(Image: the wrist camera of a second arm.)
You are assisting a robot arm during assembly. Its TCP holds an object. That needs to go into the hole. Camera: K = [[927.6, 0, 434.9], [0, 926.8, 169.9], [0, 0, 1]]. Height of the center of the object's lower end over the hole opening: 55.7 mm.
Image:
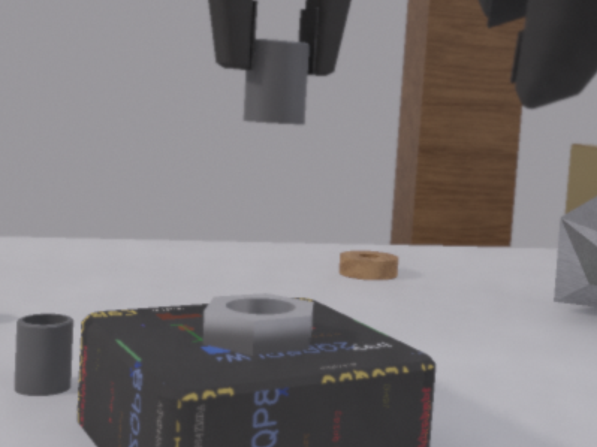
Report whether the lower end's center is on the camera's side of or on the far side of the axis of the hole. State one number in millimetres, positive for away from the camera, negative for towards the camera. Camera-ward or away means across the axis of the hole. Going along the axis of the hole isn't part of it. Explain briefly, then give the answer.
Lower end at (274, 122), hole at (261, 306)
Gap along the axis ≈ 55.7 mm
Pushed straight in, it lands at (263, 303)
Its miss has a component of 2.7 px away from the camera
Scale that way ≈ 0.77 px/mm
Offset = 2.7 / 0.77 = 3.5 mm
Final answer: +3.5

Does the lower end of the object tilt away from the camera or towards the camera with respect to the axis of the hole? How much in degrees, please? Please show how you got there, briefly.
If it were straight, the object would be seen about 88° from end-on
It's seen about 88° from end-on
Its rear end leans 88 - 88 = 0°
Final answer: 0°
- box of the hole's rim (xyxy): [225, 298, 295, 314]
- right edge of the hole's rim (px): (295, 307)
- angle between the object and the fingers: 1°
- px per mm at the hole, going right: 3.4
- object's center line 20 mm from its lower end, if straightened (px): (278, 56)
